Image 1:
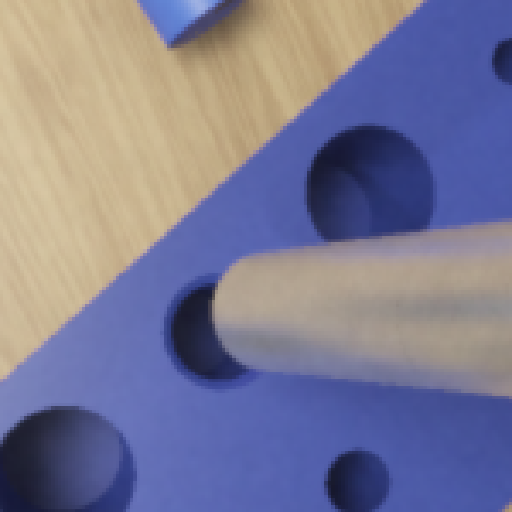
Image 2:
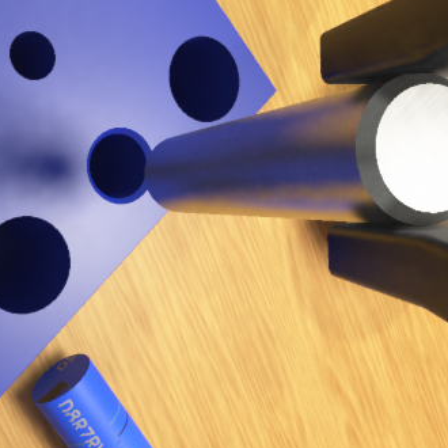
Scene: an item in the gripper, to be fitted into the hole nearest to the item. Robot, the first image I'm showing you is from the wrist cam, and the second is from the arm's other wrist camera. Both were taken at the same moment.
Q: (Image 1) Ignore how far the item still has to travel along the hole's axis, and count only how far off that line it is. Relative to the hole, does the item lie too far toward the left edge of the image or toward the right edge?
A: It lies too far toward the right edge.

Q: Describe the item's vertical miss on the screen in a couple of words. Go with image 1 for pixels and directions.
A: Too far up

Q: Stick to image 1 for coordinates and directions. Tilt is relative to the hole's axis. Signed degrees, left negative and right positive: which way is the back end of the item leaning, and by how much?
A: +14°

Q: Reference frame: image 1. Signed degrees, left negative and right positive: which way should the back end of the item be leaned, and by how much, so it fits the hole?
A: -14°
